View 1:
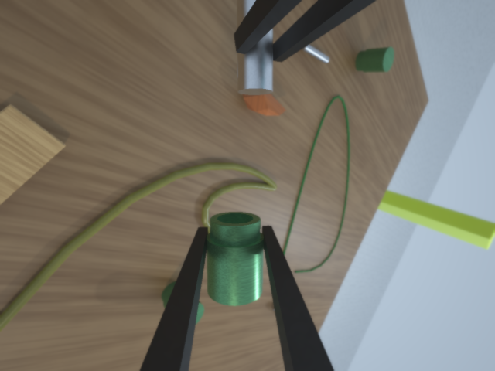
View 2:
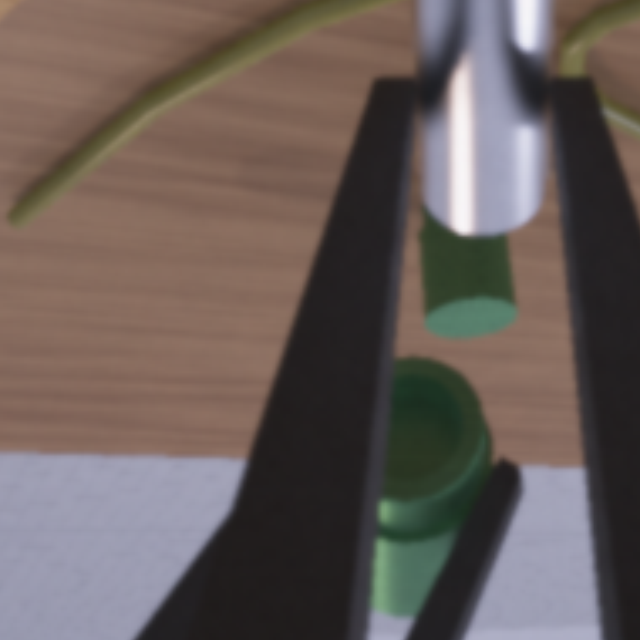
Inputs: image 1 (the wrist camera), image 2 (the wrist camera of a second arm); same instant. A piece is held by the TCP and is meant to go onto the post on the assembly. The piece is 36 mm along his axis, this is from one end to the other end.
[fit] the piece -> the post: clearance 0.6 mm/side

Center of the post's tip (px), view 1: (255, 91)
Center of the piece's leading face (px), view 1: (235, 218)
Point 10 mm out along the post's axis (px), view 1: (255, 114)
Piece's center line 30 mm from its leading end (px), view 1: (235, 276)
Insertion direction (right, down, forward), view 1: [0.00, -0.98, -0.18]
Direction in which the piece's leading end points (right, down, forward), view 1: [0.01, -0.99, -0.16]
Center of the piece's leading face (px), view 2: (409, 425)
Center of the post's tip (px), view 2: (483, 181)
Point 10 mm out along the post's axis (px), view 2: (483, 230)
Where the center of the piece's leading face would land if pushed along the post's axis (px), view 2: (390, 186)
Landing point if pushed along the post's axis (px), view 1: (233, 88)

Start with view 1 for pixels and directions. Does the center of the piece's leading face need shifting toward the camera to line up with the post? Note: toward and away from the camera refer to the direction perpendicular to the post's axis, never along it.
No

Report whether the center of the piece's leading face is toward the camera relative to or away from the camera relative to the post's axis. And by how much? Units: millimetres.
Toward, 7.1 mm
